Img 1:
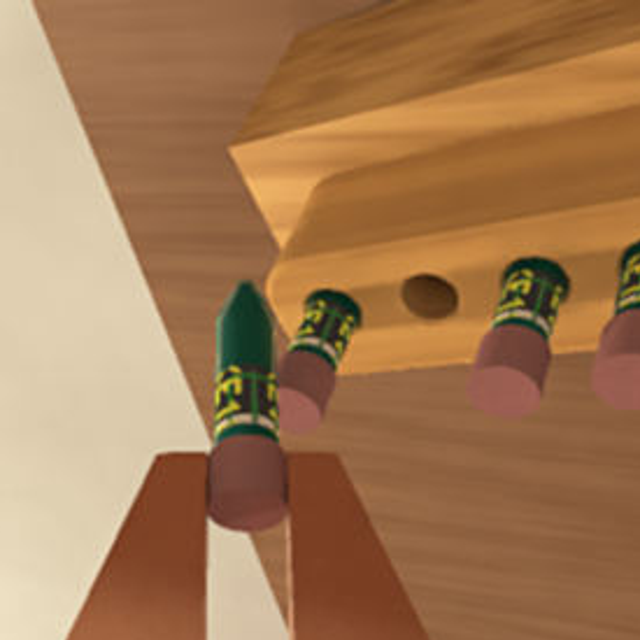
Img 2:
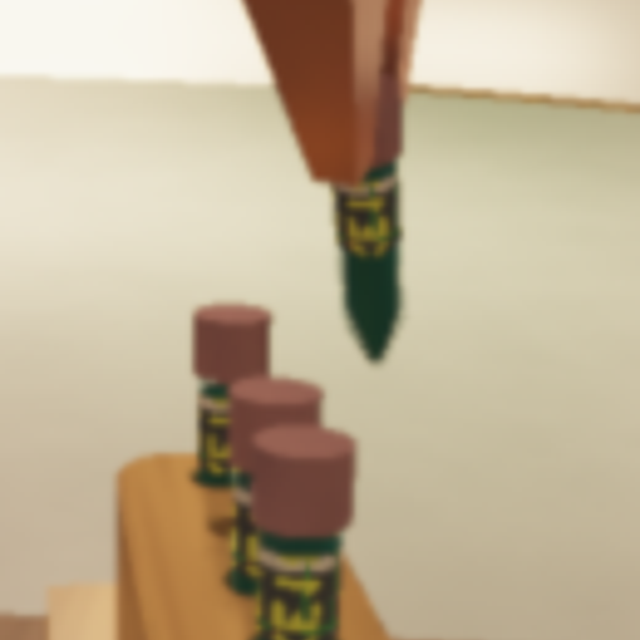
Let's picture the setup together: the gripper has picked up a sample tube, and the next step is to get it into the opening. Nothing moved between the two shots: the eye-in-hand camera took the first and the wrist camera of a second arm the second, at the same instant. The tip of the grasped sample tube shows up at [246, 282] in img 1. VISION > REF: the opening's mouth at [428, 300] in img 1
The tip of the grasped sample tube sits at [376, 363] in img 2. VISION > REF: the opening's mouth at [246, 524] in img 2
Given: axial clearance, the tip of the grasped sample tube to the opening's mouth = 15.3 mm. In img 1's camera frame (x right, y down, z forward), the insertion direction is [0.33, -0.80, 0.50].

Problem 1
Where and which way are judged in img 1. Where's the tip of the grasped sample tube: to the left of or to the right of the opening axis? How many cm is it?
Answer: 2.62 cm left
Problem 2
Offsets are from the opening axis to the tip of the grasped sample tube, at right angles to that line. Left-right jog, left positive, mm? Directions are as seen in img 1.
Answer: -26.2 mm
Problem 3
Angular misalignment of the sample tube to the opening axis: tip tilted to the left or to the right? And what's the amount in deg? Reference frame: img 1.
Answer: 20° left
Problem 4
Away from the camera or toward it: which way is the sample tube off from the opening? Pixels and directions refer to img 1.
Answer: toward
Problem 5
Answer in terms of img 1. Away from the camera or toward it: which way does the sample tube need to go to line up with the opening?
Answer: away
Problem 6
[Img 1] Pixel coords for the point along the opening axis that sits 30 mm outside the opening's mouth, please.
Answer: [375, 441]
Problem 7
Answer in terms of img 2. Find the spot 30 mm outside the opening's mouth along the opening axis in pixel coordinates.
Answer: [255, 285]
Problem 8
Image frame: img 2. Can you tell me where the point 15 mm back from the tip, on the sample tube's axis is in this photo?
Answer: [370, 266]
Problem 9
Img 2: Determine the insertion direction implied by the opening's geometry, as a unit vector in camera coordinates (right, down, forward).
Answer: [-0.04, 0.92, 0.38]
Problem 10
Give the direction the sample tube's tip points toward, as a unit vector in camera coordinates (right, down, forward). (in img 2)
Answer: [0.08, 0.74, 0.66]
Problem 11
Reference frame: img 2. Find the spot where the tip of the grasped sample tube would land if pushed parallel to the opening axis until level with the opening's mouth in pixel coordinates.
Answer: [369, 472]
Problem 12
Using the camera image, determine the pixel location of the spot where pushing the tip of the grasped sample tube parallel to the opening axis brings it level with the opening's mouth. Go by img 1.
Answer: [280, 217]
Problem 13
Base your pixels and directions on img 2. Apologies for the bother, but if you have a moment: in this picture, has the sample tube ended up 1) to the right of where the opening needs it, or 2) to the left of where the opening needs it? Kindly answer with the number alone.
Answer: 1
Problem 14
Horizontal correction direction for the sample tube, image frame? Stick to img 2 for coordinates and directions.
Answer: left
